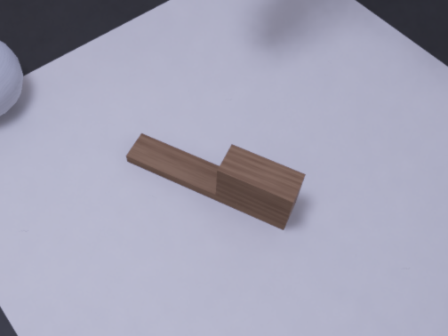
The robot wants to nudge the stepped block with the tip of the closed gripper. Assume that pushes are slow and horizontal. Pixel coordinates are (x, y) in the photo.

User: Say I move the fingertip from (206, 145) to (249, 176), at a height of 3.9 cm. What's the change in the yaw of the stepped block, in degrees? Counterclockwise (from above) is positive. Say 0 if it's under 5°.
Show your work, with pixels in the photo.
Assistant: In the photo, it goes mostly right.
The center of mass is at (239, 183). Projected to the push's height, it's at (241, 170).
The push's line passes through the center of mass.
Pushing right, through the center of mass, slides it with almost no turn.
Answer: 0
